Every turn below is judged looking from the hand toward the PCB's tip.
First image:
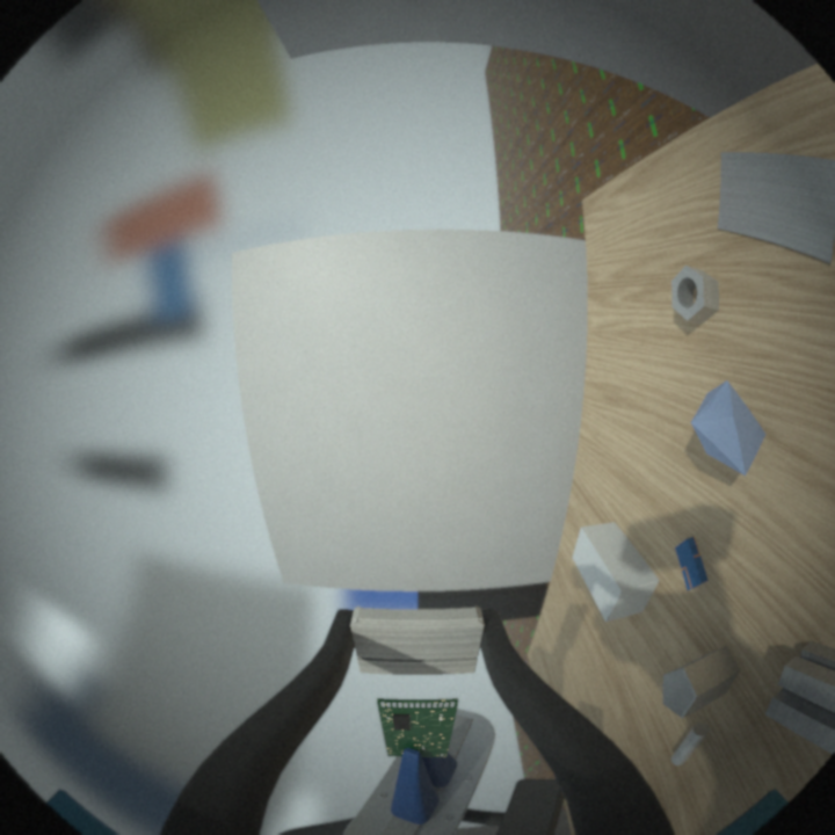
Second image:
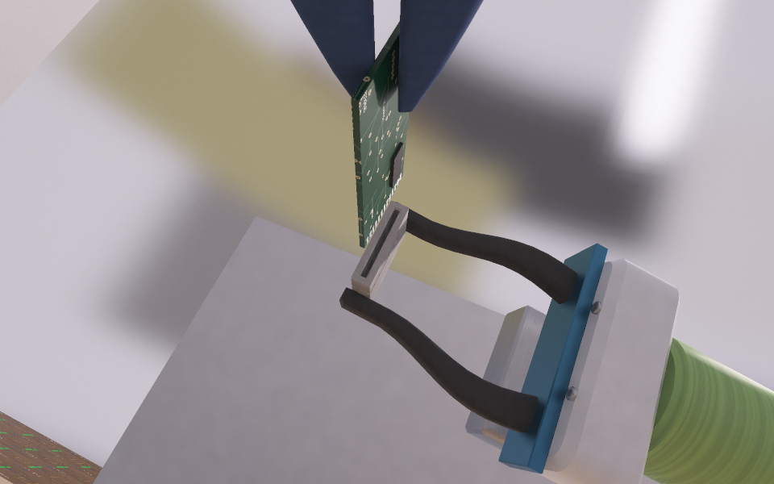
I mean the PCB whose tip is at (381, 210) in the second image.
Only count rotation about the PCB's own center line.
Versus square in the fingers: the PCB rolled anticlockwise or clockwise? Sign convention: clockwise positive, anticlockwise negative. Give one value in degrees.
25
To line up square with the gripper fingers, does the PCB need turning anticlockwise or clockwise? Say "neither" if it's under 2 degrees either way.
Anticlockwise
